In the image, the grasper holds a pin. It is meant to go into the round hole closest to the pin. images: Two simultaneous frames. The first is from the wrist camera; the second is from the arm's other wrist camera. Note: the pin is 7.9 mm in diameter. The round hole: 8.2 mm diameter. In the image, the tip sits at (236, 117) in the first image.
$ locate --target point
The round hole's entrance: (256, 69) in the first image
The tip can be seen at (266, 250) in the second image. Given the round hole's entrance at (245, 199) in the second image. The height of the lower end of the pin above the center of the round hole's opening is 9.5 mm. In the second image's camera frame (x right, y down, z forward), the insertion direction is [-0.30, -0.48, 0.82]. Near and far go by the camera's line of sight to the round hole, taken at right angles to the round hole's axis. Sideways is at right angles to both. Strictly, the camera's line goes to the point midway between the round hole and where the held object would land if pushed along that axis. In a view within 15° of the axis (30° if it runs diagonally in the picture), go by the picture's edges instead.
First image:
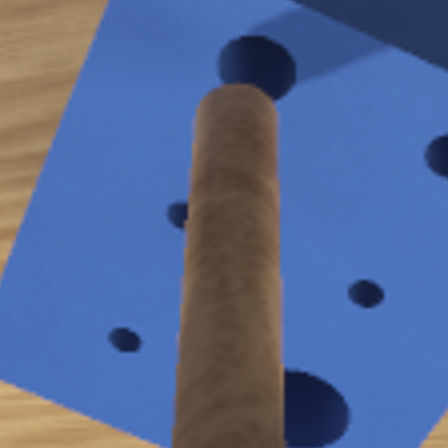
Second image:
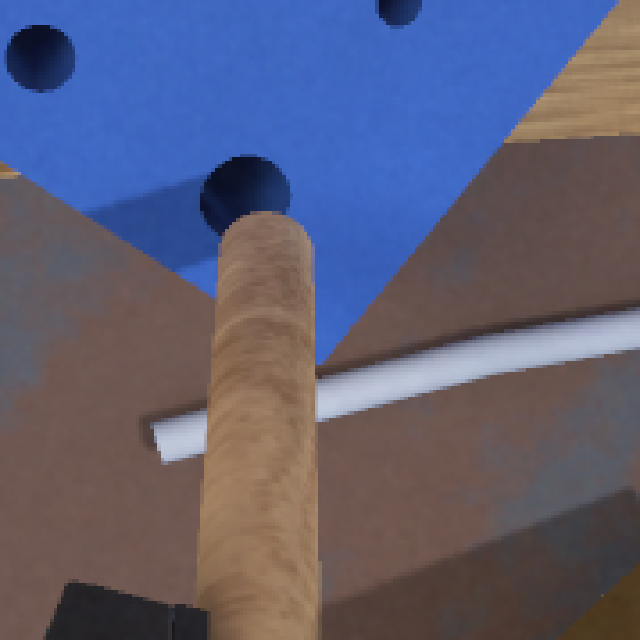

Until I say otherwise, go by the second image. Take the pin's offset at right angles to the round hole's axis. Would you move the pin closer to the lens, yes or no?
Yes

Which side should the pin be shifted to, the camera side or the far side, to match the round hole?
The camera side, 1 mm.

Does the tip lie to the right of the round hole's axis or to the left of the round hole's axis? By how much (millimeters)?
left, 1 mm

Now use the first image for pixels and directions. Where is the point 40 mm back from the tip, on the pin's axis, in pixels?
(229, 370)

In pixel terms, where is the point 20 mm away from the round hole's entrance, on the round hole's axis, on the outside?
(213, 192)

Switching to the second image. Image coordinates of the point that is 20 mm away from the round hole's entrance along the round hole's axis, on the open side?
(297, 292)

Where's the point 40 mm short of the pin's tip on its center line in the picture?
(258, 537)

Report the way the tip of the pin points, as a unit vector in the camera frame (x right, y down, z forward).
[-0.07, -0.57, 0.82]

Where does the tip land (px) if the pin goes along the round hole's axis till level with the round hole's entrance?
(243, 208)

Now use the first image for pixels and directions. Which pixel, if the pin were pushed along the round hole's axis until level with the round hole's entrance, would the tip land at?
(256, 62)
